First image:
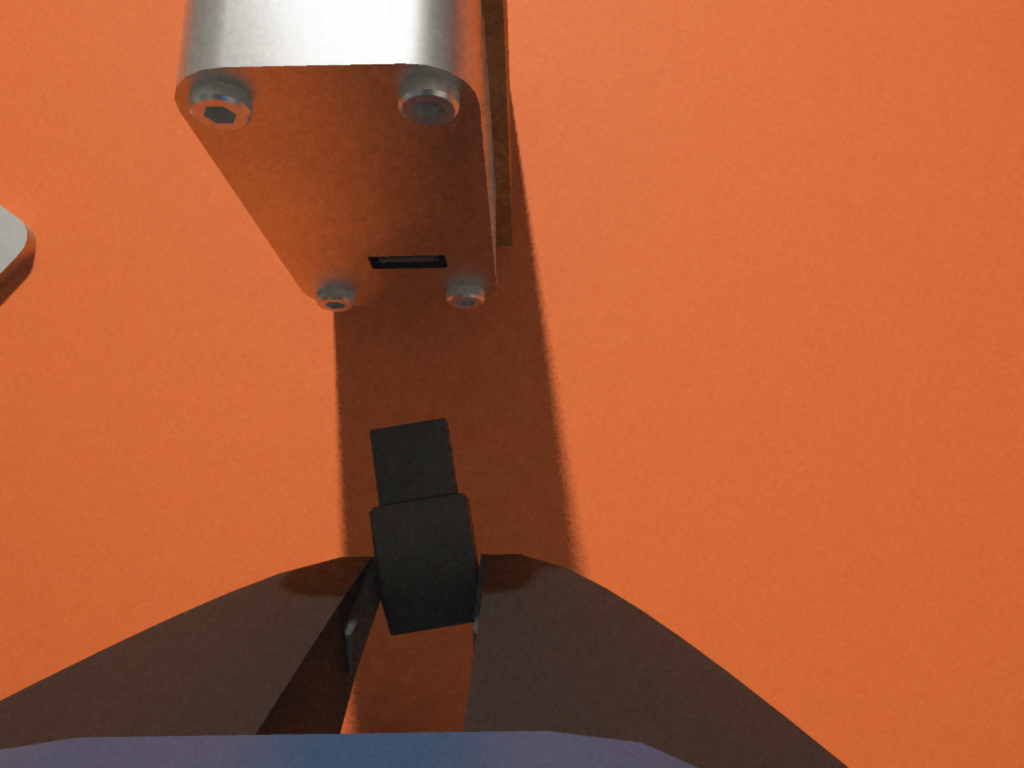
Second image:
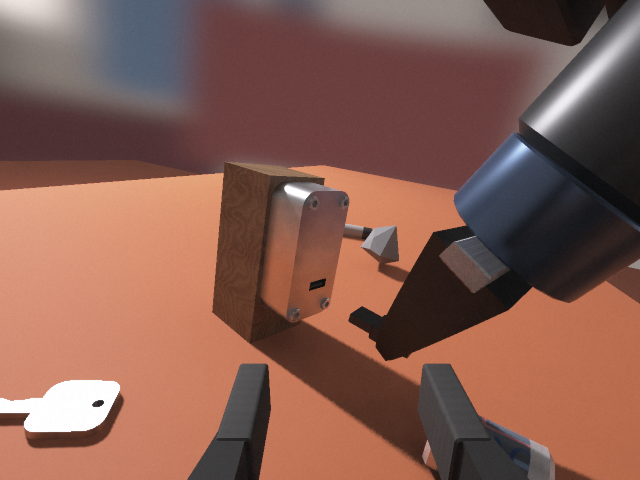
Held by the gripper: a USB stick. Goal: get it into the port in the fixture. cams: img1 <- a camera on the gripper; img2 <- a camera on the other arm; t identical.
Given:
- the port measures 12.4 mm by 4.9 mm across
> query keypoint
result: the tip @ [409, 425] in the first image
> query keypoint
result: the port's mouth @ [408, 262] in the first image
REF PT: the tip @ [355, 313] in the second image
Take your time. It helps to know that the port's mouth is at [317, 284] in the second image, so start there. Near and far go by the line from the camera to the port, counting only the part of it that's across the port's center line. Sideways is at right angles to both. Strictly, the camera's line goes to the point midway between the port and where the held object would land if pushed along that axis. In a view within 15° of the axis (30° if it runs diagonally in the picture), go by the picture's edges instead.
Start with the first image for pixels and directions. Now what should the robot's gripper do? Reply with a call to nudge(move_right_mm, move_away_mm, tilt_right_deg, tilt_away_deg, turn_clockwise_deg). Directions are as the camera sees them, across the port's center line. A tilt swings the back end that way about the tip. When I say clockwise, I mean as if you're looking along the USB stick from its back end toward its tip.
nudge(-0.7, -4.3, -9, -4, 0)
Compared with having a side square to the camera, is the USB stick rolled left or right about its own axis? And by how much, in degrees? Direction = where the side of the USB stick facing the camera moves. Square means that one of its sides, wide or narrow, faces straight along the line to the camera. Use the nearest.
Left, 6°
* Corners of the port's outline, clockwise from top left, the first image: [367, 256], [445, 255], [448, 267], [372, 269]
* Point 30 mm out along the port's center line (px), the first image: [404, 444]
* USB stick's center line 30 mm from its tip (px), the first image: [435, 620]
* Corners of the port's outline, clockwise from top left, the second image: [310, 282], [326, 277], [324, 286], [308, 291]
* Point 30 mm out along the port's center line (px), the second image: [363, 309]
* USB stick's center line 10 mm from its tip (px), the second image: [373, 323]
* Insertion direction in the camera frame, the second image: [-0.72, -0.31, 0.62]
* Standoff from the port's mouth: 26.0 mm
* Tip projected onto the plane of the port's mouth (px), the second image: [316, 291]
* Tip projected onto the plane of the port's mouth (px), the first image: [412, 272]
